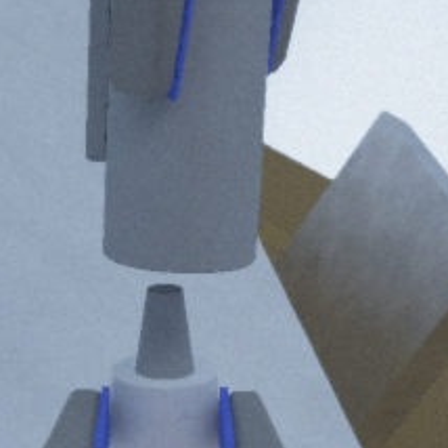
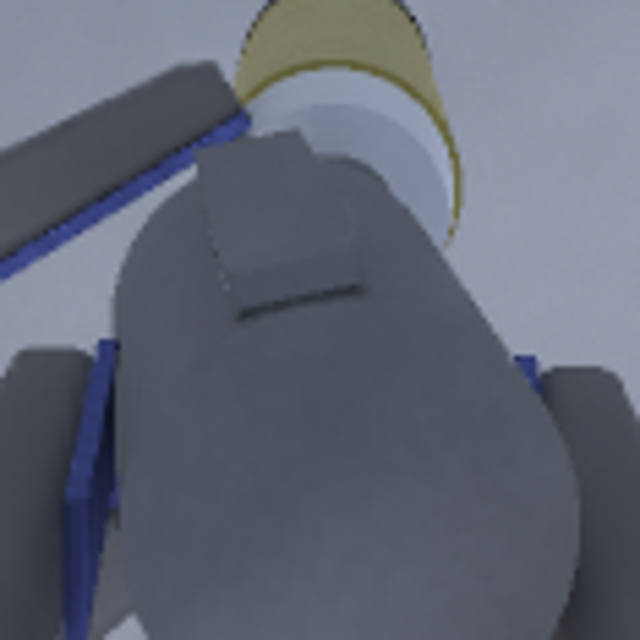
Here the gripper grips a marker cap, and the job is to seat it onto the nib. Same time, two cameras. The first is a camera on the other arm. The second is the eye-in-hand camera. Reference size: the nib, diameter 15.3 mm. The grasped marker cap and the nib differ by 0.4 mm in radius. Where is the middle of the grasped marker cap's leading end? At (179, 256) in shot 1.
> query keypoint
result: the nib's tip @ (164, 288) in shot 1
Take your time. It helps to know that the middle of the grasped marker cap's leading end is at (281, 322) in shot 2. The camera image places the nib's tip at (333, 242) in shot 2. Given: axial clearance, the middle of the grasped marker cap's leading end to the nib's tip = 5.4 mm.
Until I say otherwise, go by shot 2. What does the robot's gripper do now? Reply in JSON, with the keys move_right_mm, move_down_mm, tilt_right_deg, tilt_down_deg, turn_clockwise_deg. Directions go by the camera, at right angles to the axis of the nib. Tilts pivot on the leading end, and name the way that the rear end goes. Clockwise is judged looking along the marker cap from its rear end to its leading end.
{"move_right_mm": 2.8, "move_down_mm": -3.8, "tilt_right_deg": -4, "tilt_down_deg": 0, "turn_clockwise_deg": 0}
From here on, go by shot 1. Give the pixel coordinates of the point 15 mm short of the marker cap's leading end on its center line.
(185, 133)
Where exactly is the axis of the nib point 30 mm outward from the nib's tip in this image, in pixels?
(165, 47)
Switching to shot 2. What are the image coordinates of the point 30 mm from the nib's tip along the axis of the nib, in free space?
(332, 319)
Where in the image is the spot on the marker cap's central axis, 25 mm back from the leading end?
(307, 401)
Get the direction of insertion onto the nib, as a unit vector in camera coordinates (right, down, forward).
[0.02, -0.12, 0.99]
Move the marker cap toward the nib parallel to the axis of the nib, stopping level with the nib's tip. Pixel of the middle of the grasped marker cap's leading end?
(283, 308)
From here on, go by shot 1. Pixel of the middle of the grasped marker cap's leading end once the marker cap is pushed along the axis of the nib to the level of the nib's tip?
(178, 299)
